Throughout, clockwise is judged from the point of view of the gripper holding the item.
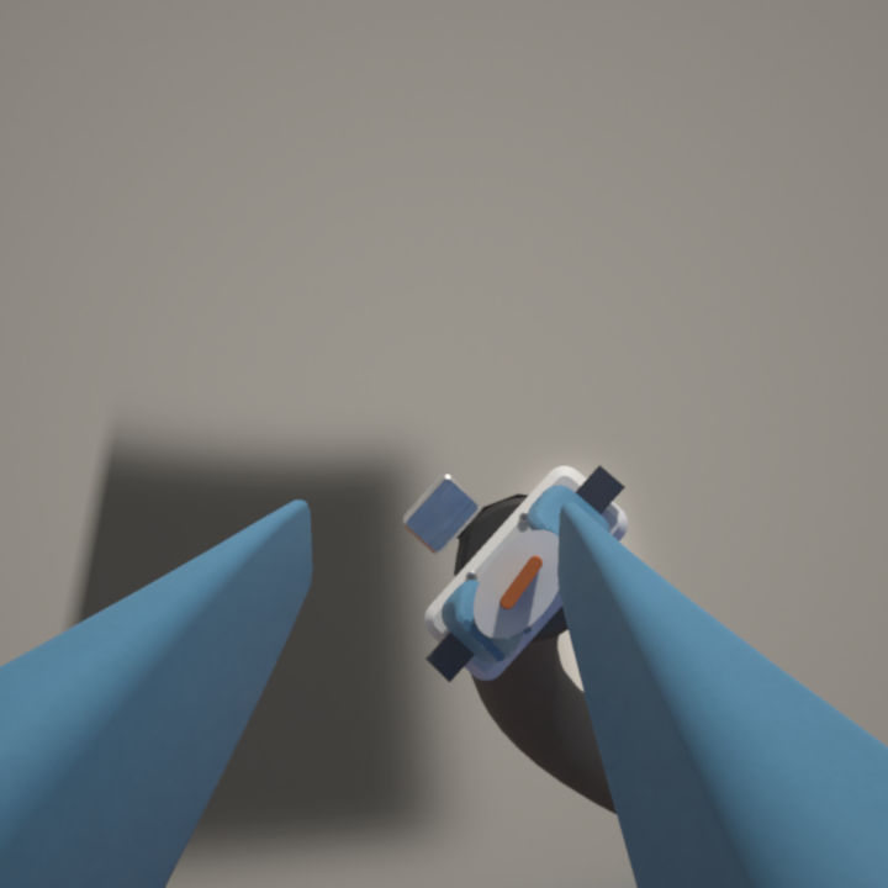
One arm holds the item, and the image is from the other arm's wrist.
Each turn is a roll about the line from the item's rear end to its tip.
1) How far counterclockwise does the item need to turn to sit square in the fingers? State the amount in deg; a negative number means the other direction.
6
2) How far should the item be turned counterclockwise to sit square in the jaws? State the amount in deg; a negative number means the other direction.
6
